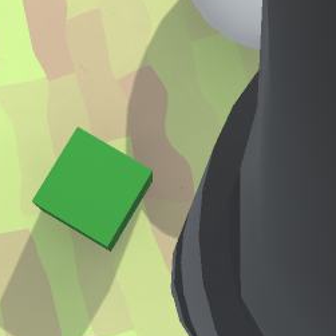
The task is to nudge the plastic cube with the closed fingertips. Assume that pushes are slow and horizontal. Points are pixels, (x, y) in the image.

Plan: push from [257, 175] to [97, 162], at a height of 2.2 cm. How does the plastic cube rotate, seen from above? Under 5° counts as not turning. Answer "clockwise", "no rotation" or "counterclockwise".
counterclockwise

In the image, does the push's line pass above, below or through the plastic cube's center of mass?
Above it

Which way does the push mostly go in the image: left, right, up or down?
left
